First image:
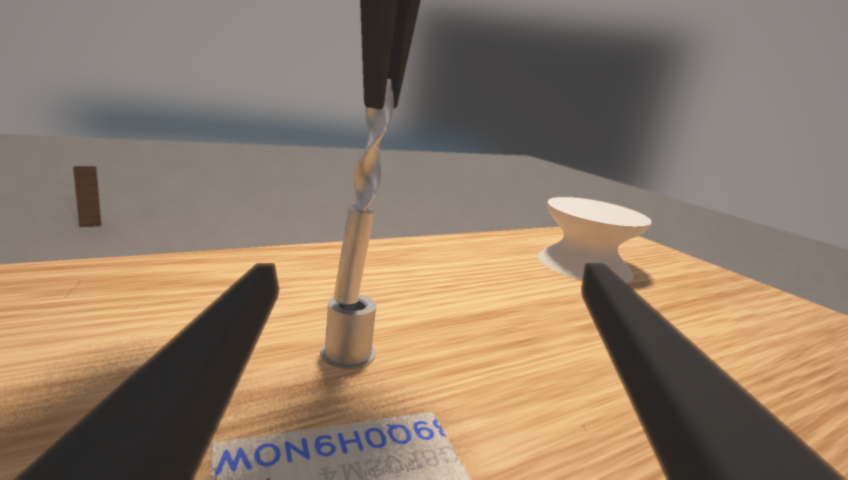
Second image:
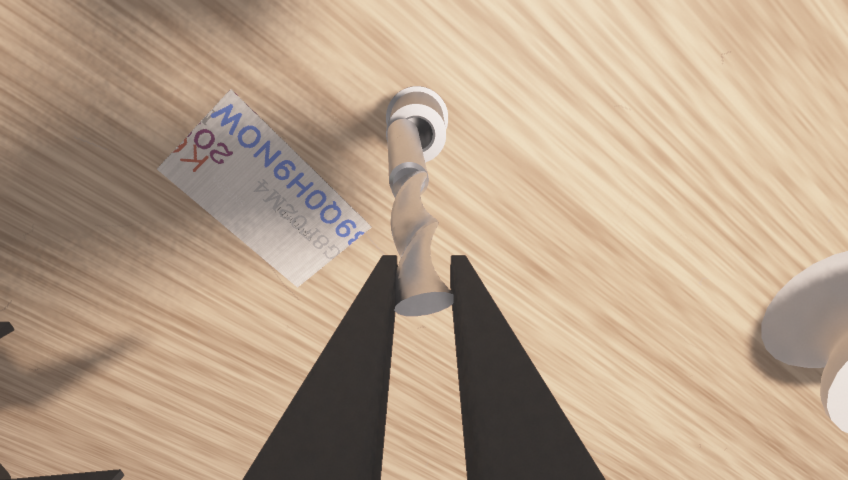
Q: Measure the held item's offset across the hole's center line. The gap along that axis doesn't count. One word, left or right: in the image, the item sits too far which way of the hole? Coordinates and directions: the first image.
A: left
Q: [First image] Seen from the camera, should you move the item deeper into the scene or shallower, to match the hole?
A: Deeper
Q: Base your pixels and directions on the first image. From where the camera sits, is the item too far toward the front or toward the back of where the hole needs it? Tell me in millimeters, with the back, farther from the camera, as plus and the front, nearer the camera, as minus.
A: -3.8 mm
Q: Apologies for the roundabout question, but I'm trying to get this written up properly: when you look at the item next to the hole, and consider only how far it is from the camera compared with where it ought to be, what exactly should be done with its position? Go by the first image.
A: Move it farther from the camera
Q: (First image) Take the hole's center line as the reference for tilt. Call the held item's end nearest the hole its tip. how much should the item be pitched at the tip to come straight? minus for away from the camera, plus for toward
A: -2.8°
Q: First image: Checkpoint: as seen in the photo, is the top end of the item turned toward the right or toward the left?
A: right
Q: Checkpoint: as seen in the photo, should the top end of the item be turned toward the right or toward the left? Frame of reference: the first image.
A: left
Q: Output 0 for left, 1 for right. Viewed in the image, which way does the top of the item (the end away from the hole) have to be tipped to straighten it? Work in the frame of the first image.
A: 0
